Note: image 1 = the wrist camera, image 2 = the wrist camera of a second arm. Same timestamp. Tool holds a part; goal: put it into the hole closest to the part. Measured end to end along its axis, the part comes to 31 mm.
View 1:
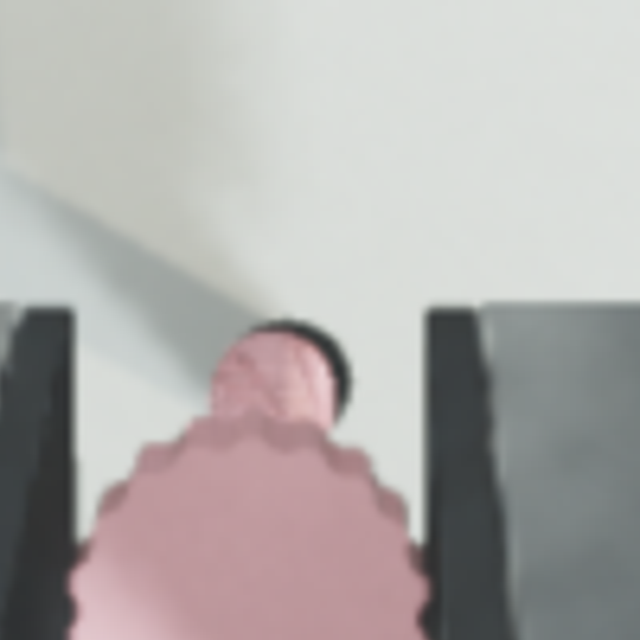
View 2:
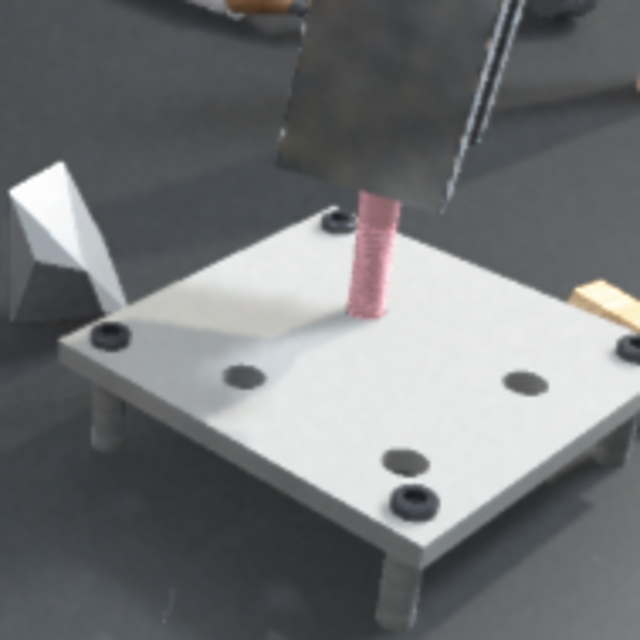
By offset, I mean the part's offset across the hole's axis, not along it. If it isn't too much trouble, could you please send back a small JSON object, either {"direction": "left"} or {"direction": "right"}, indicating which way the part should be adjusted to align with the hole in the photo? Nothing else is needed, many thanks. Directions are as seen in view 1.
{"direction": "right"}
